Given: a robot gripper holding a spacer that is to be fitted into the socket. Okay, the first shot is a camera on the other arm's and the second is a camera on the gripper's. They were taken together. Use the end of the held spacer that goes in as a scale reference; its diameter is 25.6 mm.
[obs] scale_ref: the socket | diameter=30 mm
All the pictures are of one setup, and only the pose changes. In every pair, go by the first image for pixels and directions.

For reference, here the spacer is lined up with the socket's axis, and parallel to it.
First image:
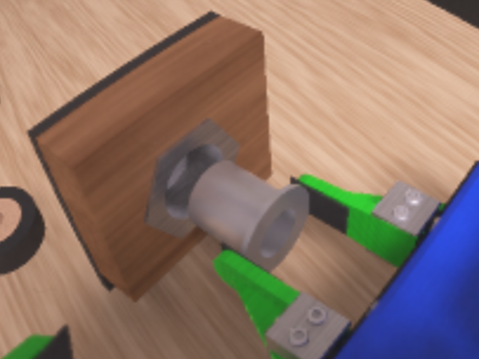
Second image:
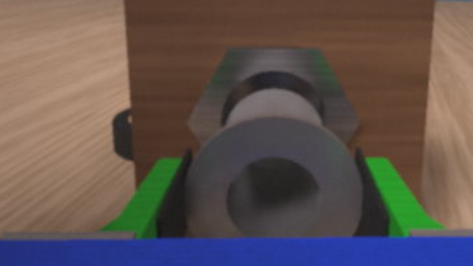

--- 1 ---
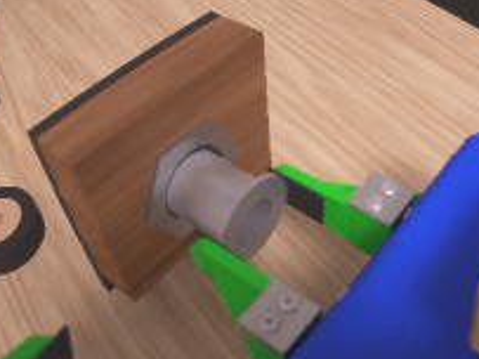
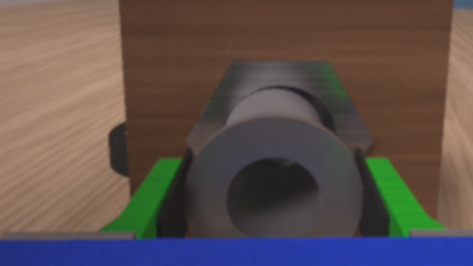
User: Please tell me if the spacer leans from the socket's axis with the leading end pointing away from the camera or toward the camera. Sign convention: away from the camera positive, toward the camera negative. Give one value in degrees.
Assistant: -0.9
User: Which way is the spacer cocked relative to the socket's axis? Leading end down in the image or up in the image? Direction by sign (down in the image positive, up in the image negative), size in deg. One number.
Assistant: -0.5
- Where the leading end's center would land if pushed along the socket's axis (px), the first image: [191, 182]
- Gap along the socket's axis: 0.0004 m

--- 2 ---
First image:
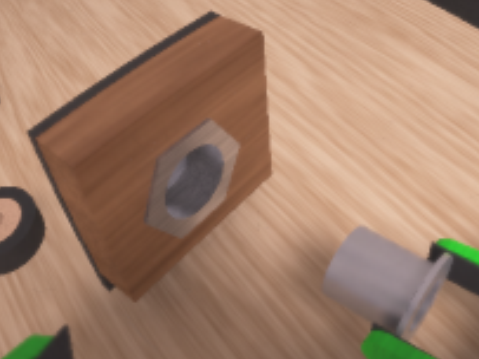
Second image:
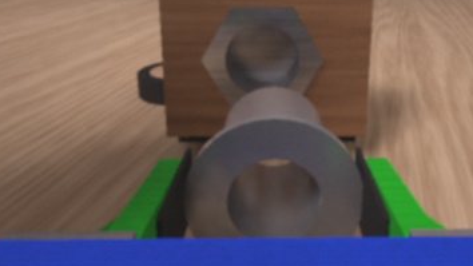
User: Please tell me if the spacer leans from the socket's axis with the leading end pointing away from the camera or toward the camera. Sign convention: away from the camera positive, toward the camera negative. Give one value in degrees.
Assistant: 0.3
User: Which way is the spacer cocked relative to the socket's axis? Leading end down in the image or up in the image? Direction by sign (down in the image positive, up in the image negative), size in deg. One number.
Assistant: 0.8
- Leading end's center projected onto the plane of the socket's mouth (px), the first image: [204, 176]
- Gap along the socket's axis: 0.0618 m

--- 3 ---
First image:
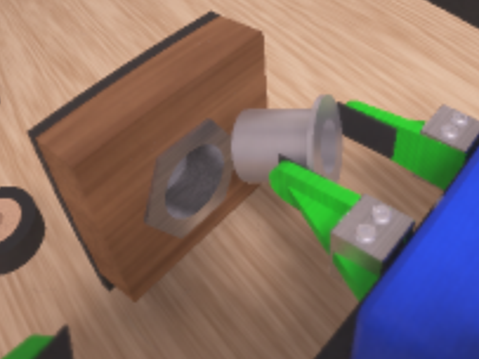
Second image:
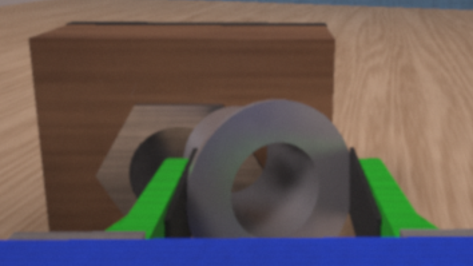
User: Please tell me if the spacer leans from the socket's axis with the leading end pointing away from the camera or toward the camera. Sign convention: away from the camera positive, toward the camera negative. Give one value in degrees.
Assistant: -1.3
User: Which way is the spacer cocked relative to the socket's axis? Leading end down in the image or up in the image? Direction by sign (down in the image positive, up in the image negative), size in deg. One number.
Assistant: 25.3
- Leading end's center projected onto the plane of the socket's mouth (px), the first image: [222, 132]
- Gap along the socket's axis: 0.0123 m

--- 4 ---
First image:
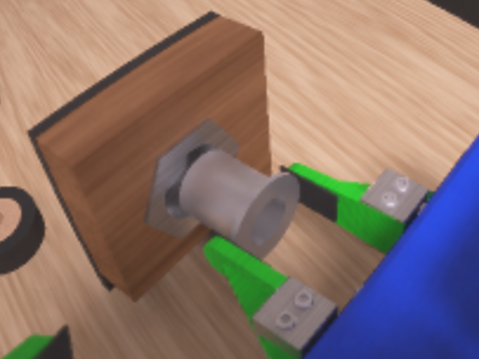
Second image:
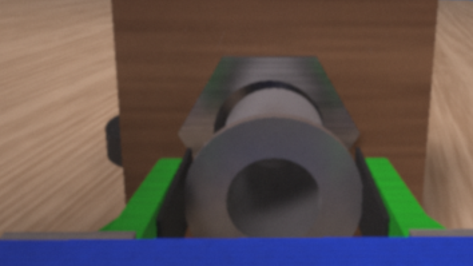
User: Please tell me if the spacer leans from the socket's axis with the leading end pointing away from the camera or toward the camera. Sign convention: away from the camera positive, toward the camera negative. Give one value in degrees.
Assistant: -0.2
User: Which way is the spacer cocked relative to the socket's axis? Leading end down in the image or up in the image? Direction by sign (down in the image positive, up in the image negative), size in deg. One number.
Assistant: -0.1
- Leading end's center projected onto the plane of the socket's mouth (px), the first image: [197, 177]
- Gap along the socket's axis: 0.0038 m

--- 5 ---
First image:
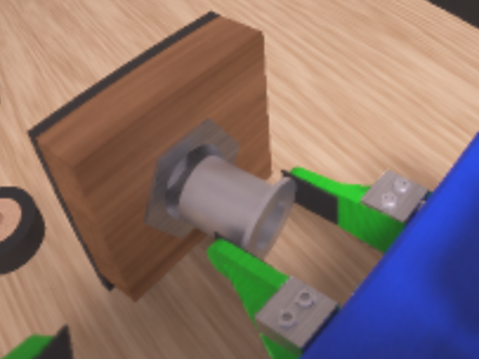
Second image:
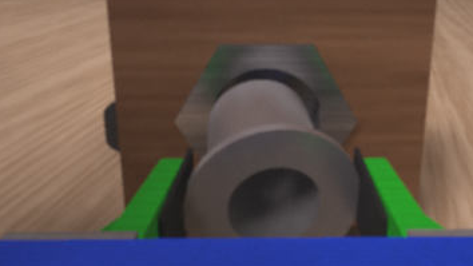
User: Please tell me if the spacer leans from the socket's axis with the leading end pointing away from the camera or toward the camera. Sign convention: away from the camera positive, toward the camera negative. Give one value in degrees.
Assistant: -9.7
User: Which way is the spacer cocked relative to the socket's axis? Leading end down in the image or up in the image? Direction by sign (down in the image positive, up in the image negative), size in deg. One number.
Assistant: 3.9
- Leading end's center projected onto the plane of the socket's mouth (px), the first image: [191, 183]
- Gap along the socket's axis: 0.0044 m
